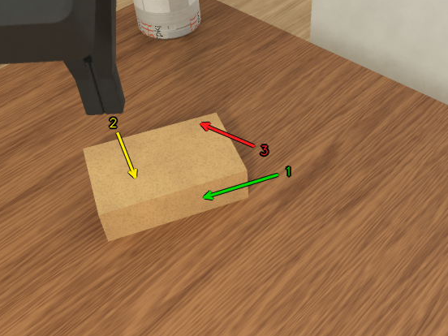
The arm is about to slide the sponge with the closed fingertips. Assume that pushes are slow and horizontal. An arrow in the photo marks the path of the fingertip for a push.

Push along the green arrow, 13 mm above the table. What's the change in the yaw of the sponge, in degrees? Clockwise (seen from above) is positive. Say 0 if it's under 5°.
22

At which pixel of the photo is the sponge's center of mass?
(165, 173)

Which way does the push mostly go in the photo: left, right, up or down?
left

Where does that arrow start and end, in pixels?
From (277, 174) to (204, 197)
